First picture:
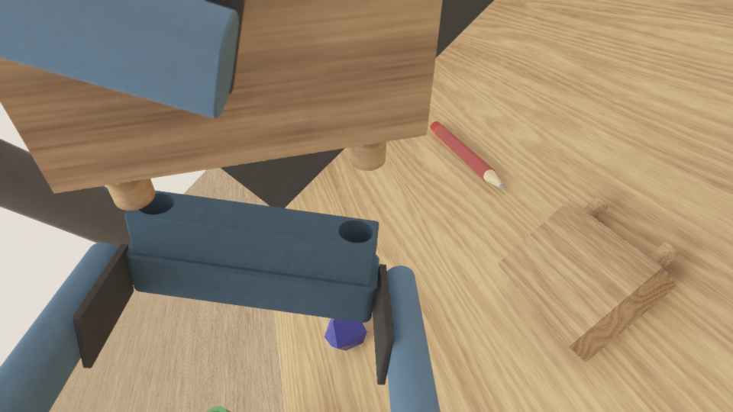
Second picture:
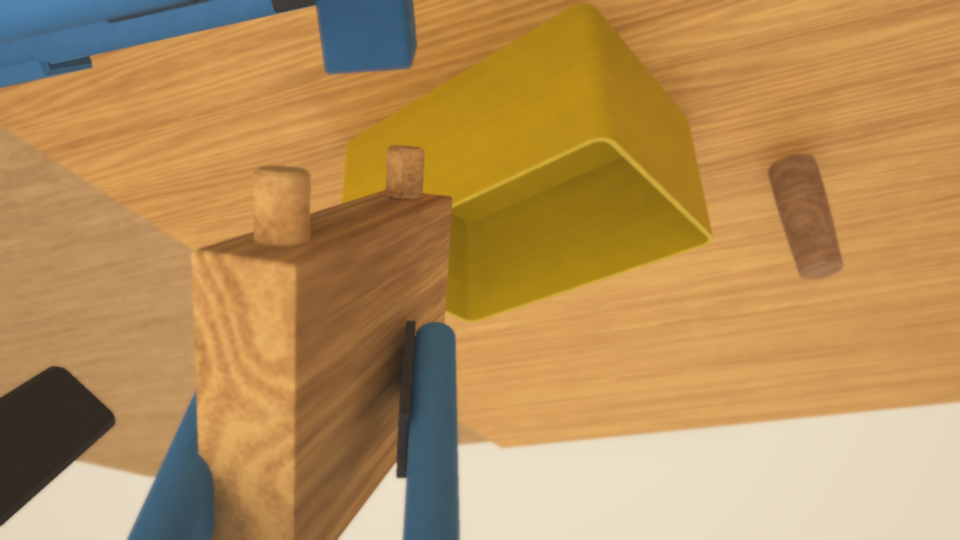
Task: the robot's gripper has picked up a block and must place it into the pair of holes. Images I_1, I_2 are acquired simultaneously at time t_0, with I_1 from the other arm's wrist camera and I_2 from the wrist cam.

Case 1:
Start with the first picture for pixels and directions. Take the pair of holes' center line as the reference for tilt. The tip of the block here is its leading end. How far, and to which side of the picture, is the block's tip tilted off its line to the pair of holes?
7.0° to the right

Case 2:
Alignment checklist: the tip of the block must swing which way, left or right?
left

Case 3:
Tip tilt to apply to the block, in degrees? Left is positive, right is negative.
+7.0°

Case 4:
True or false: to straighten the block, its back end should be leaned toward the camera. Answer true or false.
false

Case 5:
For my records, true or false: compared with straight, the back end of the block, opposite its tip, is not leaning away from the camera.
True

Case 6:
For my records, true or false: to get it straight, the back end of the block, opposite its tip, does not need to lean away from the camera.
False

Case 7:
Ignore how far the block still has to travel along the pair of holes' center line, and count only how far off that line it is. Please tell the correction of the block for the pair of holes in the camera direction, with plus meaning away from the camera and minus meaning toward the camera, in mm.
+6.6 mm

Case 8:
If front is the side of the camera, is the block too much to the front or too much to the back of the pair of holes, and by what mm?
Too much to the front, 6.6 mm.

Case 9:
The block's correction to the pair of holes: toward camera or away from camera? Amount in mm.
Away from camera, 6.6 mm.

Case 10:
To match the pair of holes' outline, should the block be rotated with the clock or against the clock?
with

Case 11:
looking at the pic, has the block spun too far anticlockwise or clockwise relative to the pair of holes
anticlockwise

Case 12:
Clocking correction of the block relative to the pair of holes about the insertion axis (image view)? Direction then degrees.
CW 19.8 deg

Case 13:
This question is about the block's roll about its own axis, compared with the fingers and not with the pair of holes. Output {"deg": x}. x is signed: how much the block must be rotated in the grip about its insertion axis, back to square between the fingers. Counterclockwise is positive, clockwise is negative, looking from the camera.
{"deg": -19.2}

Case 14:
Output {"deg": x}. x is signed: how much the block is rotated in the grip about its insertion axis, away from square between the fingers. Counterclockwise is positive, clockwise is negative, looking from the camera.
{"deg": 19.2}

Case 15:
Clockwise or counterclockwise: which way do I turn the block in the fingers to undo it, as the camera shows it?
clockwise
